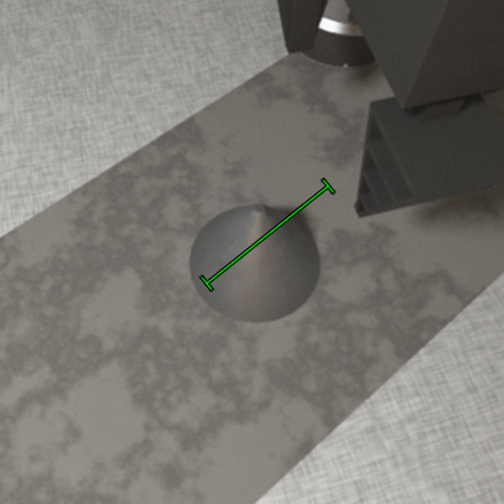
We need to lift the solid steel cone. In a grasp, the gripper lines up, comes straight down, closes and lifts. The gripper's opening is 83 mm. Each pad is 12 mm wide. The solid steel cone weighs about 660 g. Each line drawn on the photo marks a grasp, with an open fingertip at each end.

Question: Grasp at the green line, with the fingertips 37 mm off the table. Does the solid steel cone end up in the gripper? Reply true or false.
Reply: false
